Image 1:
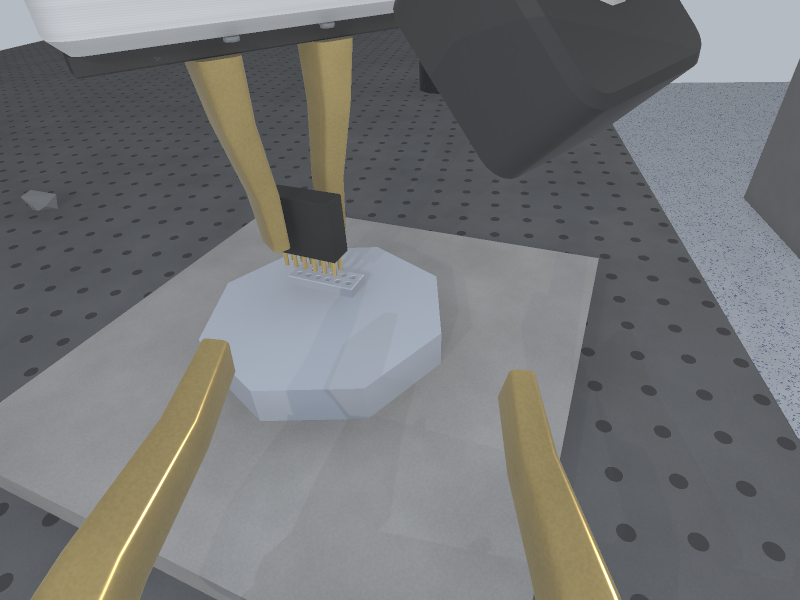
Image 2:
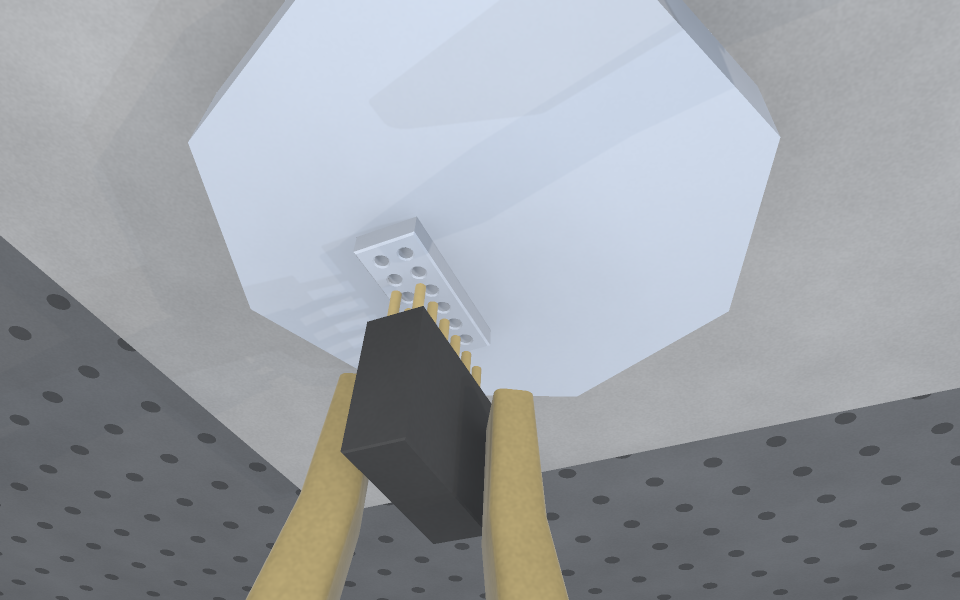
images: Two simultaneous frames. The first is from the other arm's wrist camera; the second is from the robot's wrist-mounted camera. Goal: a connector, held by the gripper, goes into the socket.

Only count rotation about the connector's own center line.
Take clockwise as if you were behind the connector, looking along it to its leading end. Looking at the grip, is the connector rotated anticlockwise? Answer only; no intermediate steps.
Yes

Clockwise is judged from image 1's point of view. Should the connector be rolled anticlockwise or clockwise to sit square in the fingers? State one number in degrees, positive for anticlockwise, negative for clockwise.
-30

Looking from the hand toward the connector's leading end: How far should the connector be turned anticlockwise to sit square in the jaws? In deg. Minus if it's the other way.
-30

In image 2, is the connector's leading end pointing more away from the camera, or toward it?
Away

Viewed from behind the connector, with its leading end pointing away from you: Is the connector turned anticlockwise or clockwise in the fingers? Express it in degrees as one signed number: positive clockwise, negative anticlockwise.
-30
